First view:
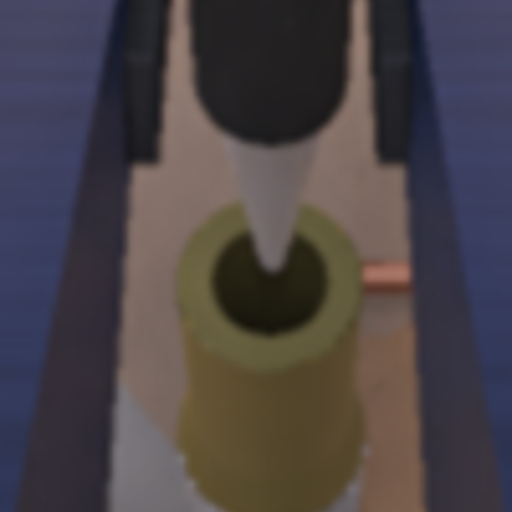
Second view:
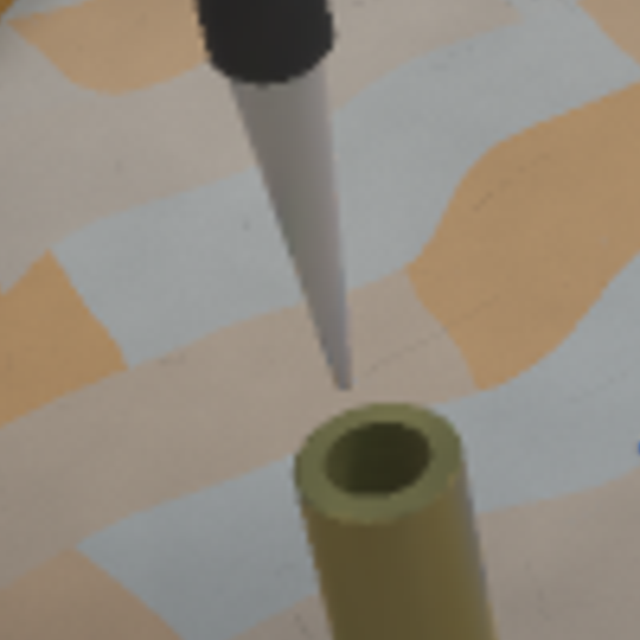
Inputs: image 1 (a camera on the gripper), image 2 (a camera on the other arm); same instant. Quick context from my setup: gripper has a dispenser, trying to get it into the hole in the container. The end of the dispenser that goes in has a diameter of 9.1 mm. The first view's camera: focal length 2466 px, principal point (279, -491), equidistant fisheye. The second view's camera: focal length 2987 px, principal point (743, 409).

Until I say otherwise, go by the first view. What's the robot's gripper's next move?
Shift the dispenser 2 mm away from the camera. Then guide it straight in.
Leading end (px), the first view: (272, 260)
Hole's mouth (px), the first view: (270, 281)
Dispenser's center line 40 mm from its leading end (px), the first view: (271, 78)
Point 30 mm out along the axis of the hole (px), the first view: (268, 161)
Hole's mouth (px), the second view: (377, 458)
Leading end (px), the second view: (344, 384)
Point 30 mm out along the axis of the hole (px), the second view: (328, 225)
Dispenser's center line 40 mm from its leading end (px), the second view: (272, 48)
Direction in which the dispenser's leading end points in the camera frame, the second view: [0.07, 0.72, 0.69]
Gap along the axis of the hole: 10 mm
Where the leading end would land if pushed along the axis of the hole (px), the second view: (361, 461)
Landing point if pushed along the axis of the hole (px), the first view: (272, 297)
